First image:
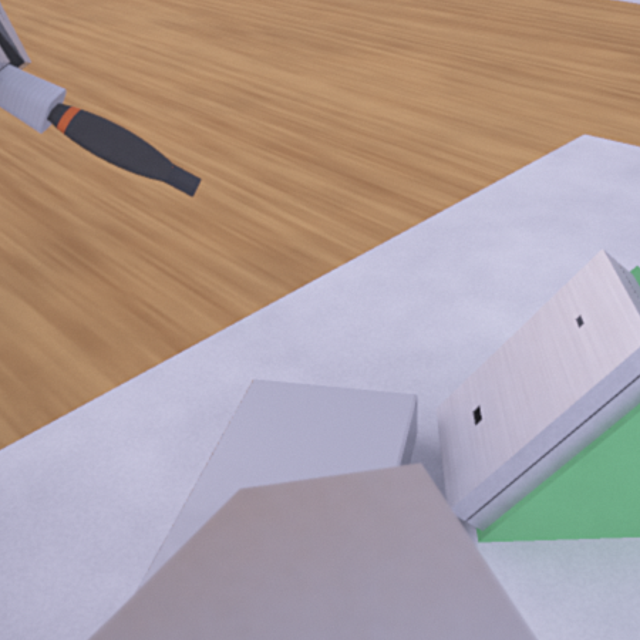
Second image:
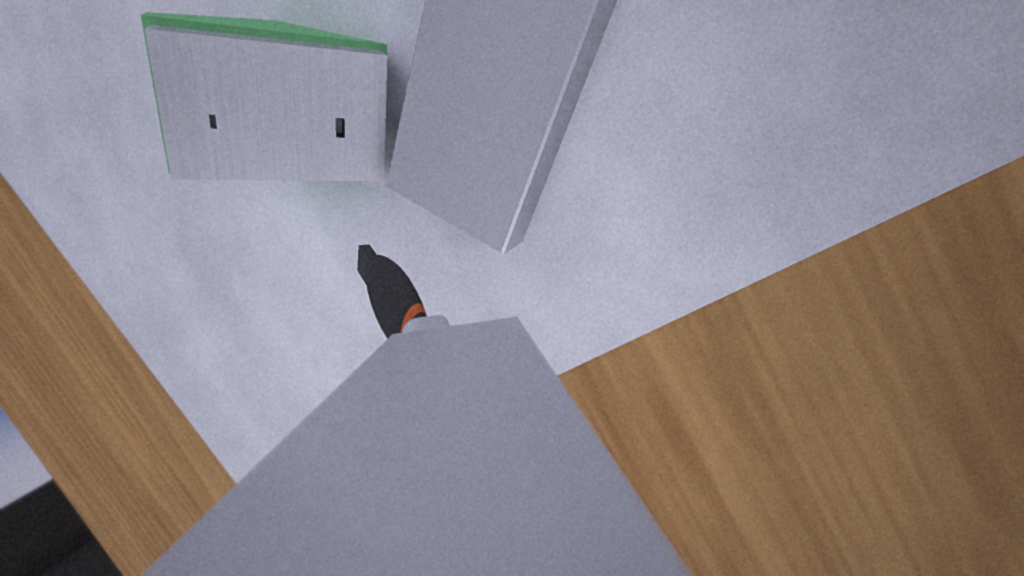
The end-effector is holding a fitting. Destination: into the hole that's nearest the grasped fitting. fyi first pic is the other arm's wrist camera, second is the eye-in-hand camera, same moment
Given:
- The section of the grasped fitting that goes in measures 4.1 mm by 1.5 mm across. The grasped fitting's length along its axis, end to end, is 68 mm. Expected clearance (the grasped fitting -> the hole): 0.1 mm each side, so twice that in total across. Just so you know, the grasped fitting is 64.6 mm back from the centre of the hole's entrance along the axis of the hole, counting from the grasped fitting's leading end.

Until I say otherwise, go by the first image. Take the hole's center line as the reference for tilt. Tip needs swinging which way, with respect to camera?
Away from the camera.

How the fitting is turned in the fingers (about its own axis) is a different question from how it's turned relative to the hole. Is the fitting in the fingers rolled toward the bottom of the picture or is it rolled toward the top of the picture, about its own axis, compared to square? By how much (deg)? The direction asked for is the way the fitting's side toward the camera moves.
19.2° down

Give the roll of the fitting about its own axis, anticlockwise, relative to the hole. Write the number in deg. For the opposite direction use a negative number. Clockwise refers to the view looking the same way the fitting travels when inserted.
-2.5

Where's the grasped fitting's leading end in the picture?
(197, 188)

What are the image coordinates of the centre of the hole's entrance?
(477, 415)

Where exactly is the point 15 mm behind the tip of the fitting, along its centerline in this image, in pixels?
(103, 138)

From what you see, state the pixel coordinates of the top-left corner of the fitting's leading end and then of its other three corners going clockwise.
(202, 179), (198, 187), (192, 197), (196, 189)

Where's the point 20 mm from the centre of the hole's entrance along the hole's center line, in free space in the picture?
(397, 362)

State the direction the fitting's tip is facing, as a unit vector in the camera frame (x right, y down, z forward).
[0.85, 0.40, 0.35]

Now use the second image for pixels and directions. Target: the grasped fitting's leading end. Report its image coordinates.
(362, 257)

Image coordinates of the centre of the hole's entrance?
(340, 128)

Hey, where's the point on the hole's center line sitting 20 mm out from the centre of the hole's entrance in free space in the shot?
(352, 151)

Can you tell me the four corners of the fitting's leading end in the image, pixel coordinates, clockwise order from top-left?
(358, 244), (369, 243), (367, 269), (356, 270)

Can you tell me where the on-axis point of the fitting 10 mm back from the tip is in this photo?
(386, 291)

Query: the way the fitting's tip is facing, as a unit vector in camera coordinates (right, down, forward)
[-0.51, -0.49, 0.71]

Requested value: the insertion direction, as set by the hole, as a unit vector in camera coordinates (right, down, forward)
[-0.39, -0.49, 0.78]

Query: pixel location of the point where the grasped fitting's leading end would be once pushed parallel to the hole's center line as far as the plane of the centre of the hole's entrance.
(318, 137)

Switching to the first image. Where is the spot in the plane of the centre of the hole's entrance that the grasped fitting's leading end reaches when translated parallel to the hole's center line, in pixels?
(493, 390)
